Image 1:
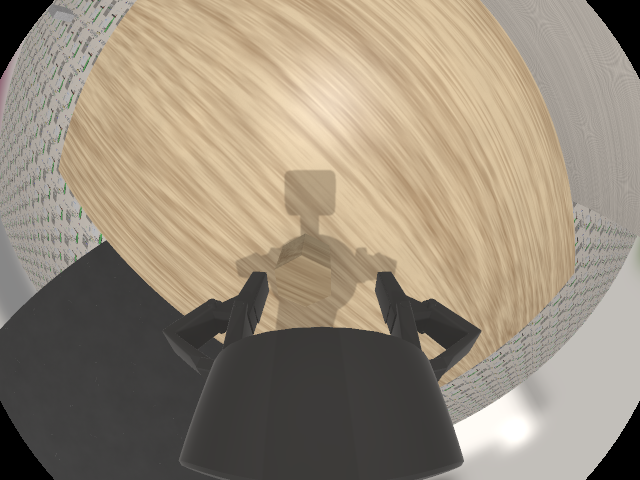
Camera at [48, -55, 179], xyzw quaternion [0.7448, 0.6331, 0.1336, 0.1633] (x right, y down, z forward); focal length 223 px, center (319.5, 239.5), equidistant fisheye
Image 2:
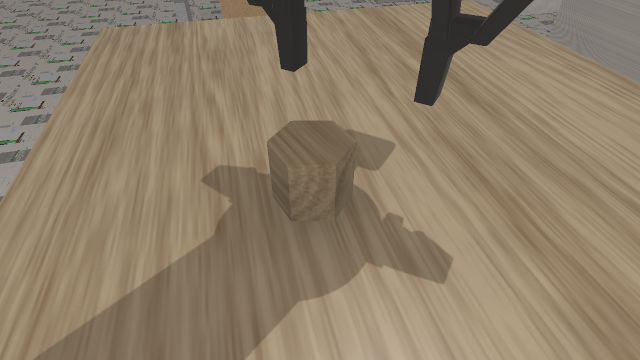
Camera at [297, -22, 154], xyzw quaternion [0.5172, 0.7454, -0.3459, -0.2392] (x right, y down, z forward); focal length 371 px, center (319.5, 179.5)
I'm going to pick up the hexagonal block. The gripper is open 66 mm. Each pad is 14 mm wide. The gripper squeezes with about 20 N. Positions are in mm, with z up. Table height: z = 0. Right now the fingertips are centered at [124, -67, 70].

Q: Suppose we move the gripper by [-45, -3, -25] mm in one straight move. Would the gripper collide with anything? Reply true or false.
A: false

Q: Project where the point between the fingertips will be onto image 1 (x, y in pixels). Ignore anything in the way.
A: [305, 200]

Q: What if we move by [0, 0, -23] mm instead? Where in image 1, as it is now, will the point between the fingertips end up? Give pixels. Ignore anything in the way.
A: [322, 262]

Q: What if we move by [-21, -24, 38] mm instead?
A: [258, 299]

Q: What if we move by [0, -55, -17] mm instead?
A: [246, 276]

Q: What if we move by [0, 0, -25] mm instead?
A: [322, 261]

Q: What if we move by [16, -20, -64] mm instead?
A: [302, 258]

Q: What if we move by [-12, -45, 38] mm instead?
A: [224, 317]

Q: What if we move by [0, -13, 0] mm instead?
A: [300, 284]

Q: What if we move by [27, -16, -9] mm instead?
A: [305, 308]
